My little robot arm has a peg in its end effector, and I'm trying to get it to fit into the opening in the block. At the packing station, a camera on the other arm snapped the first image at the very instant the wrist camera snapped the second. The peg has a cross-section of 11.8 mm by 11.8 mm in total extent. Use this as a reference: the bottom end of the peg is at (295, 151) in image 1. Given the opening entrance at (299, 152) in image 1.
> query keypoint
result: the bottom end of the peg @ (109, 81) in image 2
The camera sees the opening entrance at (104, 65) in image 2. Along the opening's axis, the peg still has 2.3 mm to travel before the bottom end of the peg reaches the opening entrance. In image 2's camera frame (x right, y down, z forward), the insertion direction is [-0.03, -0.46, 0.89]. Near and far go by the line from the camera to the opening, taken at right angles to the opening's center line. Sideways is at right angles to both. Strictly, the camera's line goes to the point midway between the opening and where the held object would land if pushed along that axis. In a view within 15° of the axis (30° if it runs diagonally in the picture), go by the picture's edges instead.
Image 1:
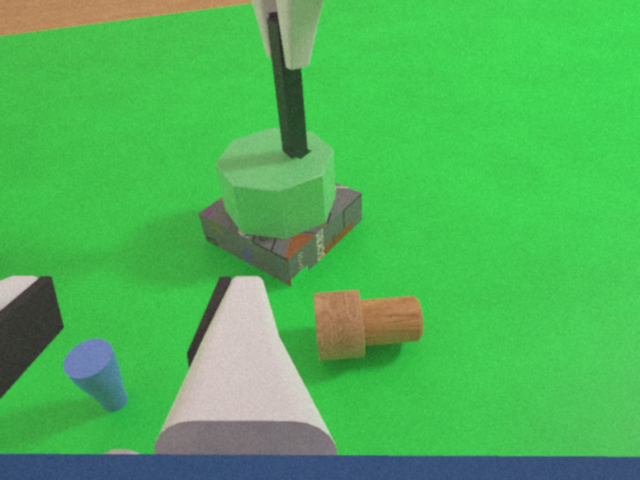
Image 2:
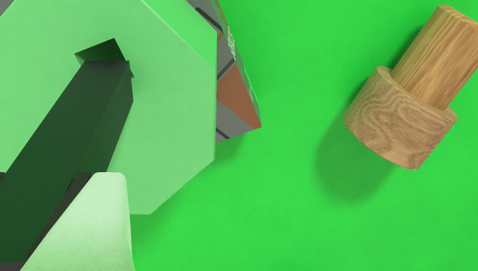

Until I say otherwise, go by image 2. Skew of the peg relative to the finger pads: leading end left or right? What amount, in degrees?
Left, 2°

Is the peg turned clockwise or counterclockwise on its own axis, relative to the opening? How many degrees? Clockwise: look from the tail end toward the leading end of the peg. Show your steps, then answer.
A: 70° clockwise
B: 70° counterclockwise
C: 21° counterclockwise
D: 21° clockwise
Across its leading end, its midline runs from (87, 81) to (131, 81)
Matched to the opening, that would run from (90, 88) to (129, 73)
So it's rolled about 21° clockwise
Answer: D

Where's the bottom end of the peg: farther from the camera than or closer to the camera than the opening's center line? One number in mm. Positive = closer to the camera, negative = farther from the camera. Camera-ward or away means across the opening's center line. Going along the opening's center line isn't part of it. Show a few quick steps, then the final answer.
Image 2: leading end at (109, 81), opening at (104, 65)
Image 1: leading end at (295, 151), opening at (299, 152)
Let g be the gap along the axis, d the offset away from image 2's camera, and s the offset to the right in image 2
s ≈ 3.2 mm
In image 2 it looks 3.0 mm out along the axis: 0.4 g + 0.92 d - 0.02 s = 3.0
In image 1 it looks 0.4 mm out along the axis: 0.86 g + 0.05 d - 0.52 s = 0.4
Solving: g = 2.3 mm, d = 2.3 mm
Answer: -2.3
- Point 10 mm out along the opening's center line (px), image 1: (298, 138)
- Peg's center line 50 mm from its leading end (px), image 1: (287, 74)
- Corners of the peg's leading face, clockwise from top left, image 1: (282, 150), (298, 144), (308, 152), (291, 158)
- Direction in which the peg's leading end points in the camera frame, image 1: [0.05, 0.74, 0.67]
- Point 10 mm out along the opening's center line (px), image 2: (96, 79)
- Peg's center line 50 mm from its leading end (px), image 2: (57, 180)
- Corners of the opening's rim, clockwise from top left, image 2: (73, 53), (114, 37), (134, 77), (95, 92)
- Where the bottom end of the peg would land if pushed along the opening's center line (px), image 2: (111, 78)
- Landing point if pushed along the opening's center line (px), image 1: (295, 154)
